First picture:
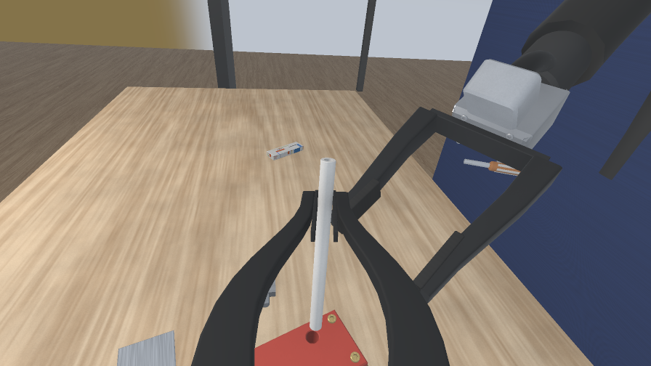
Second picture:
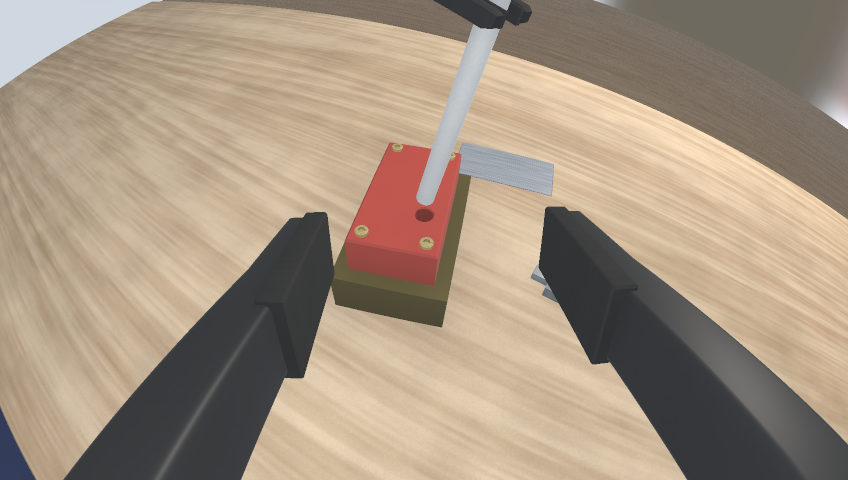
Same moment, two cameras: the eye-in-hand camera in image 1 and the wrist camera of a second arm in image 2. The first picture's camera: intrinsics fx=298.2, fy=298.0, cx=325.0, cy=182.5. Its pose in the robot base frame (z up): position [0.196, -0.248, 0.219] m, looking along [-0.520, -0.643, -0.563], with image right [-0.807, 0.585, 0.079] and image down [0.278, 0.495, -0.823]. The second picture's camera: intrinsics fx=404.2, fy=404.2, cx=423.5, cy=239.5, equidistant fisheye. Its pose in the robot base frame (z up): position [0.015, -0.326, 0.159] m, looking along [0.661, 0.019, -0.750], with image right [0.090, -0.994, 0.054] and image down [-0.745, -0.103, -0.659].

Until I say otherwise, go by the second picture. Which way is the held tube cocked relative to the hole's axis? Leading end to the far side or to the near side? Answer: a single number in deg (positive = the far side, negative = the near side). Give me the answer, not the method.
+7

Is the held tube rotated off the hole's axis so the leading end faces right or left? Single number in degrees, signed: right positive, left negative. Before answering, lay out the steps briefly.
Leading end at (425, 198)
50 mm back along its center line: (460, 98)
If it were straight, that would be at (433, 83)
The difference has a component of 27.4 px right
At about 3.21 px/mm, that's 27.4 / 3.21 = 8.5 mm
Its top leans asin(8.5 / 50) = 10° that way, so its leading end points left
Answer: -10

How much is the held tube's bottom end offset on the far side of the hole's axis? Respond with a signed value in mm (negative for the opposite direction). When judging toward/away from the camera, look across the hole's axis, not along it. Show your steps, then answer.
The second picture: leading end at (425, 198), hole at (423, 214)
The first picture: leading end at (315, 325), hole at (312, 336)
Let g be the gap along the axis, d the offset away from the second picture's camera, and s the offset to the right in the second picture
s ≈ -0.1 mm
In the second picture it looks 6.4 mm out along the axis: 0.71 g + 0.71 d = 6.4
In the first picture it looks 5.8 mm out along the axis: 0.48 g - 0.59 d + 0.66 s = 5.8
Solving: g = 10.5 mm, d = -1.4 mm
Answer: -1.4

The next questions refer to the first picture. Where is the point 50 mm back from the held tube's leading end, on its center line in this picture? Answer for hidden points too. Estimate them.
(321, 254)

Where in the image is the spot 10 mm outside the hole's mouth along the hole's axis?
(313, 327)

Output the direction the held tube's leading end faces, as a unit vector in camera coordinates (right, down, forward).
[-0.07, 0.92, 0.38]

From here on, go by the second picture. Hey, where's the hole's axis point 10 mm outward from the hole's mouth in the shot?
(425, 196)

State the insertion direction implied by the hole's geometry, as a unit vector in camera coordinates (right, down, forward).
[-0.05, 0.66, 0.75]

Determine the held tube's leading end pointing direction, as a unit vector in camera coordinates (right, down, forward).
[-0.22, 0.54, 0.81]

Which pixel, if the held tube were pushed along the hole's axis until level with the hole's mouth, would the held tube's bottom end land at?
(423, 216)

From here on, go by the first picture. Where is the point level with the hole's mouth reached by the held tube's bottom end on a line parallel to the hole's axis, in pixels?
(314, 335)

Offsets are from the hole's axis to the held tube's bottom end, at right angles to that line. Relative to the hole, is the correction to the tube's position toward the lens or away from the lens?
Toward the lens

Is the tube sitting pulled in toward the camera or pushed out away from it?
Pushed out away from the camera, 0.9 mm.
